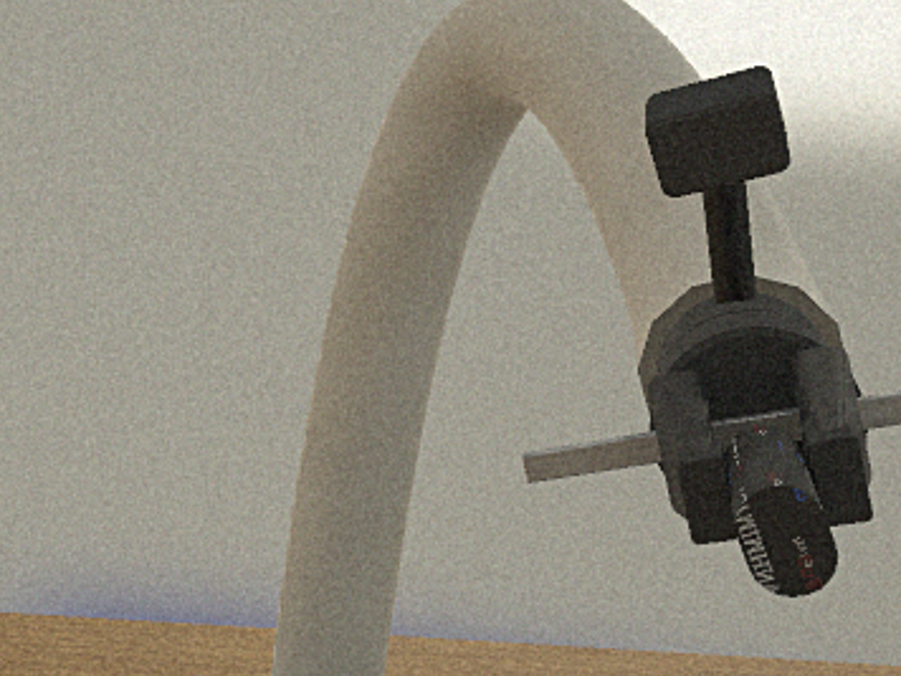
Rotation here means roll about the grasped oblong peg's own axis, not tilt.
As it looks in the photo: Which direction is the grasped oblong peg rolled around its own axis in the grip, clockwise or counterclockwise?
counterclockwise
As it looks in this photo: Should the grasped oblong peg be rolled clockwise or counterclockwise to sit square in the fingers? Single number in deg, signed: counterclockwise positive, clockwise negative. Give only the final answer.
-9
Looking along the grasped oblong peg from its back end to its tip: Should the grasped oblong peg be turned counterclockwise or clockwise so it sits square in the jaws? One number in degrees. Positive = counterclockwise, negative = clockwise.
9
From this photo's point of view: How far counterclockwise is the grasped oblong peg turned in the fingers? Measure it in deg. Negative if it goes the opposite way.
9
